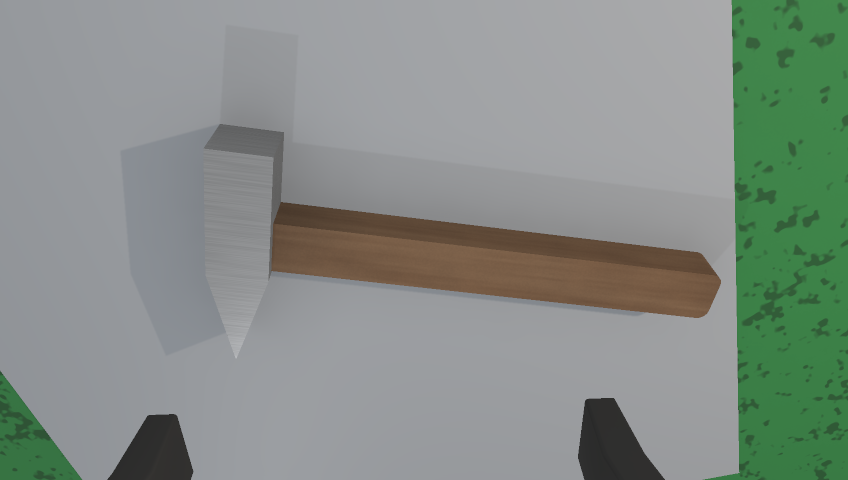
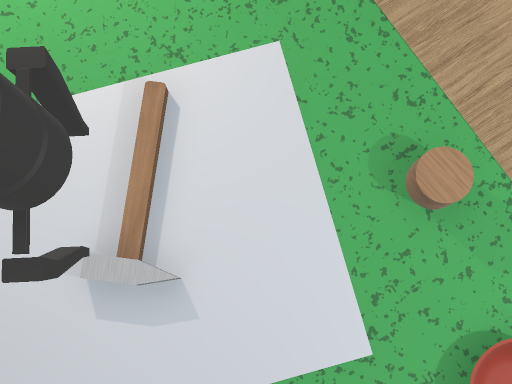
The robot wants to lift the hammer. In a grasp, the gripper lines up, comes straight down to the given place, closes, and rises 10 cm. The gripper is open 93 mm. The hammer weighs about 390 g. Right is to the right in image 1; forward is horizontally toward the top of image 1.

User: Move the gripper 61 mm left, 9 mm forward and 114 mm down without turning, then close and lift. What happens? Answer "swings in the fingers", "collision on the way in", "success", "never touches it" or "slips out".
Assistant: success

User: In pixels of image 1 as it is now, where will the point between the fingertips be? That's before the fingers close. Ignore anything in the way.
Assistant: (228, 190)

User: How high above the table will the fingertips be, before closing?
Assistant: 20 mm
